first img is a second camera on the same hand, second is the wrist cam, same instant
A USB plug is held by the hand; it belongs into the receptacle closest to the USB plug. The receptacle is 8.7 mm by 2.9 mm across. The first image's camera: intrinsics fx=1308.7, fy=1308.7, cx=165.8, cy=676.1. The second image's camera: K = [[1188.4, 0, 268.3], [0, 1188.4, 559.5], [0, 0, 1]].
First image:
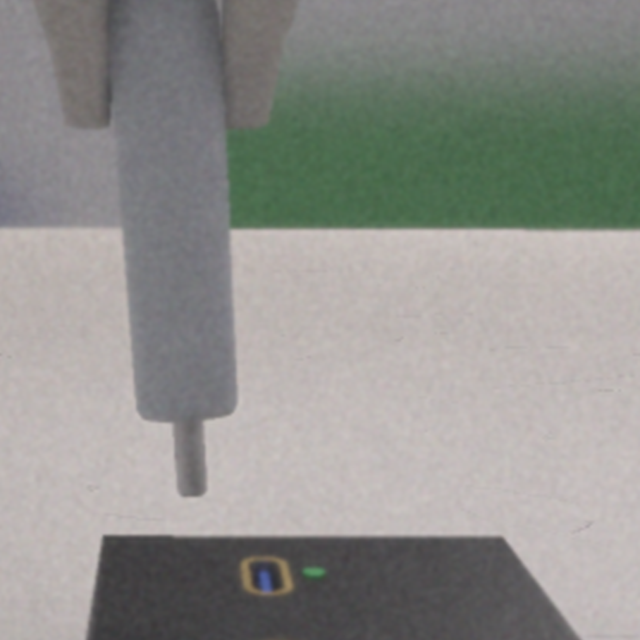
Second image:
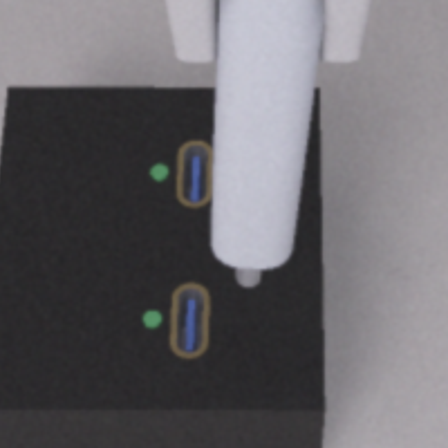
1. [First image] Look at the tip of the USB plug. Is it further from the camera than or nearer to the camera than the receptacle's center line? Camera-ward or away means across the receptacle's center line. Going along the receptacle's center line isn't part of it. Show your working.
The first image: tip at [191, 484], receptacle at [266, 575]
The second image: tip at [248, 256], receptacle at [190, 320]
Let g be the gap along the axis, d the offset away from the first image's camera, and s the offset to the right in the first image
s ≈ -6.7 mm
In the first image it looks 7.6 mm out along the axis: 0.94 g + 0.33 d + 0.01 s = 7.6
In the second image it looks 6.1 mm out along the axis: 0.57 g - 0.81 d + 0.14 s = 6.1
Solving: g = 9.0 mm, d = -2.4 mm
So: nearer

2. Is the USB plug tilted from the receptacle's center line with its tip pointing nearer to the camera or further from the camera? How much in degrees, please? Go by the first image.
0 degrees

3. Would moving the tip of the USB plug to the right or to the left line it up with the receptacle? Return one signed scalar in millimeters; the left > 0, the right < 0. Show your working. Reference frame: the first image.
Tip at [191, 484], receptacle at [266, 575]
Gap along the axis ≈ 9.0 mm
Pushed straight in, it lands at [191, 583]
Its miss has a component of 74.8 px to the left
Scale that way ≈ 11.23 px/mm
Offset = 74.8 / 11.23 = 6.7 mm
So: -6.7
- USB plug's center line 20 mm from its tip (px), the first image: [176, 239]
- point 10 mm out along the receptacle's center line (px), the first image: [269, 466]
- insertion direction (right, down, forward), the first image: [0.00, 0.91, 0.41]
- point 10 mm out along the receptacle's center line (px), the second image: [184, 266]
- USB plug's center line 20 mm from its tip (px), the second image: [259, 121]
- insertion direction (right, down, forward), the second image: [0.00, 0.39, 0.92]
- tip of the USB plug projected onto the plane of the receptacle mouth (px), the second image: [249, 305]
